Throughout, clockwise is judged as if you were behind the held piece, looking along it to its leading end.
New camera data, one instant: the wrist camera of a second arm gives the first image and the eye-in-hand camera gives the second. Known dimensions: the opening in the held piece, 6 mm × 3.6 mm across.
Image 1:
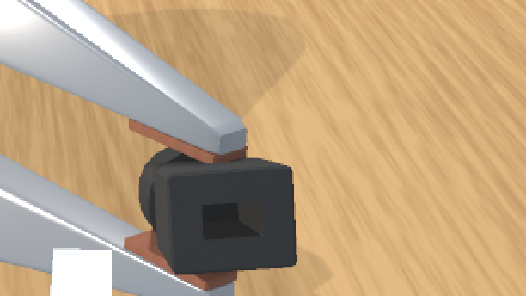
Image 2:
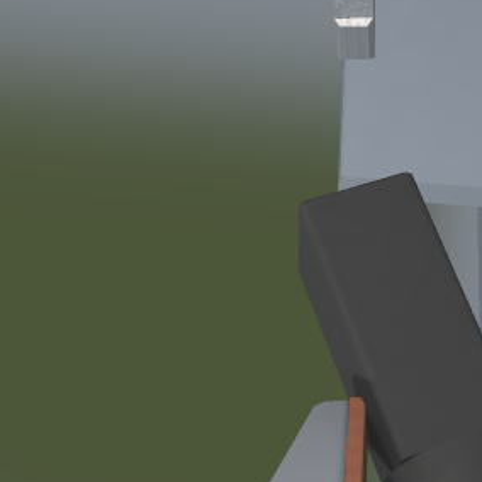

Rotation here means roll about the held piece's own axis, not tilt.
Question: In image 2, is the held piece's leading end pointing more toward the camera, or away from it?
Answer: Away

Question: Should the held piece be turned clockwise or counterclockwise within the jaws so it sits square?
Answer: Counterclockwise

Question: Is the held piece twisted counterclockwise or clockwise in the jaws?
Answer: Clockwise
